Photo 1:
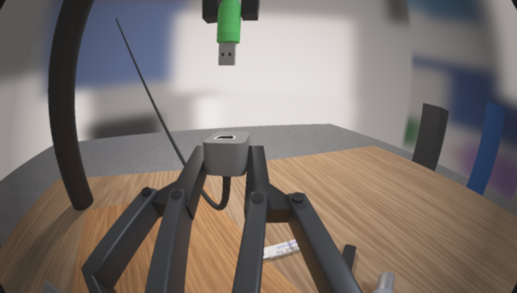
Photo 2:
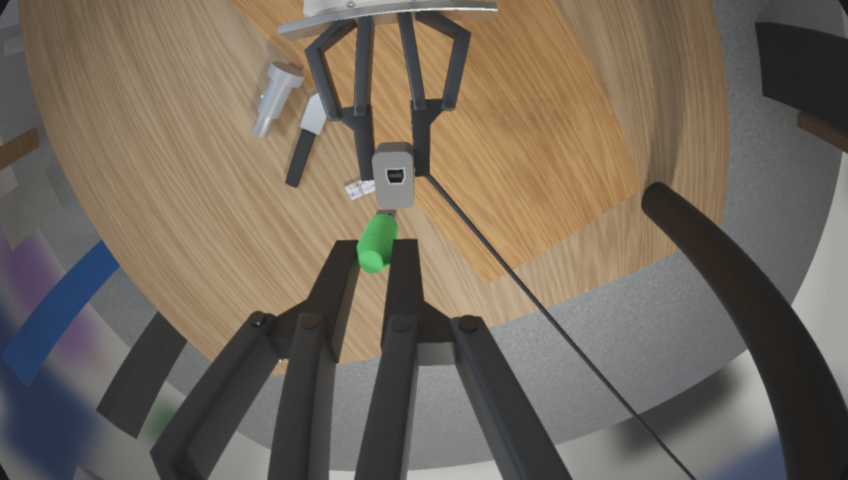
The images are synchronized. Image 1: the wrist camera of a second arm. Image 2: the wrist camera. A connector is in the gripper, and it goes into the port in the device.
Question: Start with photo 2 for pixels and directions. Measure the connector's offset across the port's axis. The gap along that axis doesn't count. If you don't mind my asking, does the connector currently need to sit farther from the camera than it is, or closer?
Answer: closer
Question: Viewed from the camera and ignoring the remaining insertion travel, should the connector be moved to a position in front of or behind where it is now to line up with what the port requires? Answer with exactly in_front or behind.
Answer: in_front
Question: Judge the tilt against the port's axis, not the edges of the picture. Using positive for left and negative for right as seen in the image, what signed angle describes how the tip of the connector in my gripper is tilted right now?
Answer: -5°
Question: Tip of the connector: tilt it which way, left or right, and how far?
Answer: 5° to the left
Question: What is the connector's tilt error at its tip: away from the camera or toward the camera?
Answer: The tip is off by 10° away from the camera.
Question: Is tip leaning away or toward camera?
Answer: away
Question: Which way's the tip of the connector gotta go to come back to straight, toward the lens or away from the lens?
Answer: Toward
